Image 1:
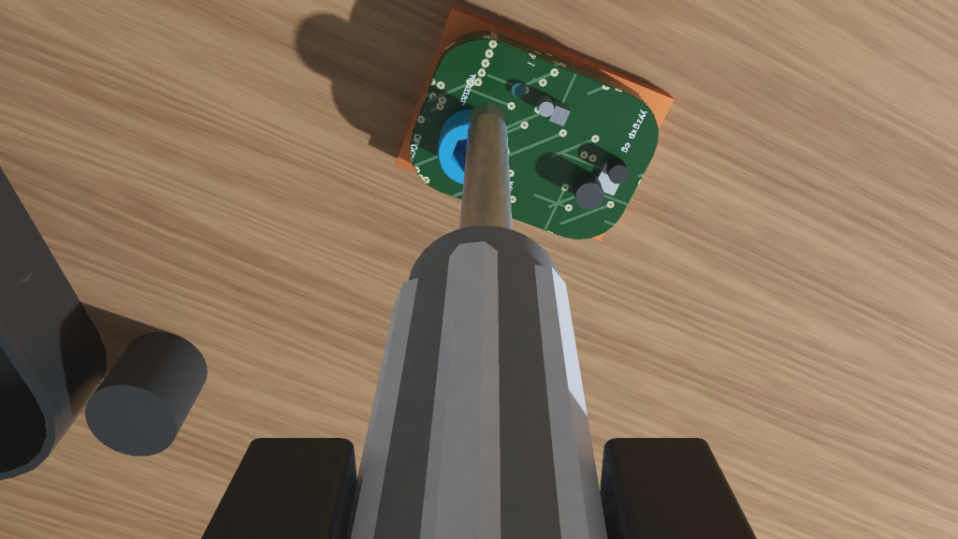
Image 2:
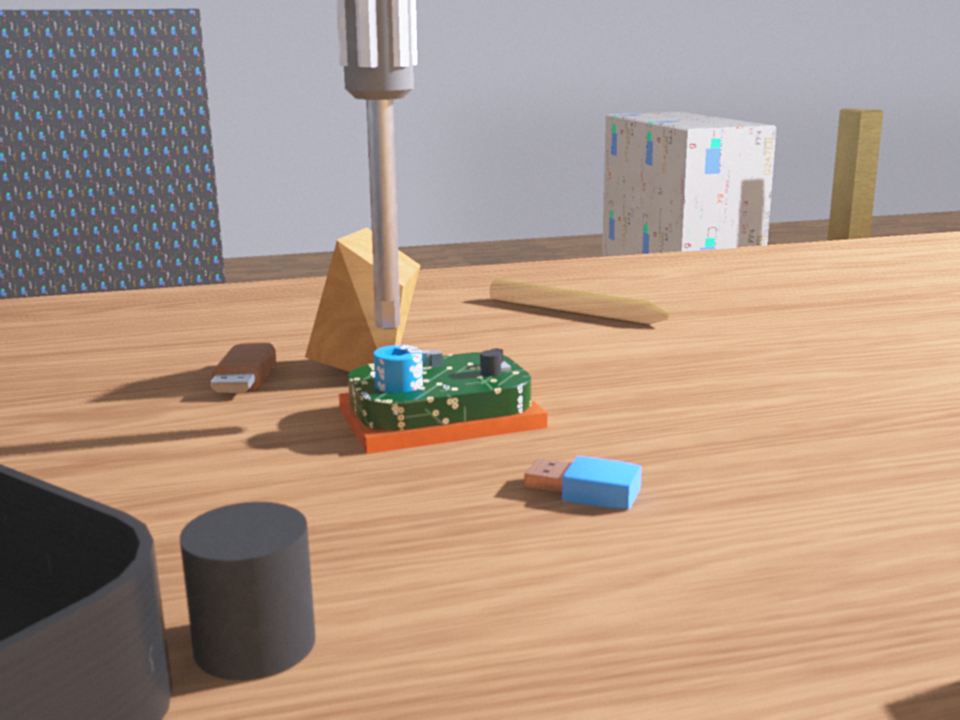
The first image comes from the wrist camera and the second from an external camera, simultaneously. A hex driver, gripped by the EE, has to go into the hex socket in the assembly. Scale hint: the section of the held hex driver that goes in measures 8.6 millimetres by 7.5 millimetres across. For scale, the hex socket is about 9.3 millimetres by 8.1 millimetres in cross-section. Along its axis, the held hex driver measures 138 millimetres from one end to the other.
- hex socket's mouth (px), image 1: [470, 154]
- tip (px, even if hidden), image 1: [487, 118]
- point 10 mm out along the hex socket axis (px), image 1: [469, 169]
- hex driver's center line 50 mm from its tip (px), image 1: [486, 210]
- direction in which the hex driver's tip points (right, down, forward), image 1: [0.02, -0.49, 0.87]
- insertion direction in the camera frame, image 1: [0.01, -0.47, 0.88]
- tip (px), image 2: [387, 326]
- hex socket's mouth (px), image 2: [397, 351]
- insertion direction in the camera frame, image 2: [0.01, 0.95, 0.31]
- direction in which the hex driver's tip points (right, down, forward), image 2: [0.00, 0.94, 0.33]
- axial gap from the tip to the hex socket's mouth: 5.8 mm
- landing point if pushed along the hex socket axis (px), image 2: [388, 342]
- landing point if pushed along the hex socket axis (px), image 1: [487, 111]
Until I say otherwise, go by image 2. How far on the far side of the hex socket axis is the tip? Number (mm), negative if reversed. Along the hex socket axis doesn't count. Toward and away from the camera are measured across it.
11.3
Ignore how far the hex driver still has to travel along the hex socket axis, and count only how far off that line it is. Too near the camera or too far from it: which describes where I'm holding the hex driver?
Too far from it.
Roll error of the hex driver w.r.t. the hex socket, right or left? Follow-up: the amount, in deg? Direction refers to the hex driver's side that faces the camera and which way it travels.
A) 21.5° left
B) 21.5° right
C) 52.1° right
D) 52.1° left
B
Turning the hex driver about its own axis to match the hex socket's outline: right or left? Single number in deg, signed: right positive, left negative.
-21.5
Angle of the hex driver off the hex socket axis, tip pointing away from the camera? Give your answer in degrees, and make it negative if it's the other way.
1.3
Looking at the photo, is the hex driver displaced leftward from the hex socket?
Yes
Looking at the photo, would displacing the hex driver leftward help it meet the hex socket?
No
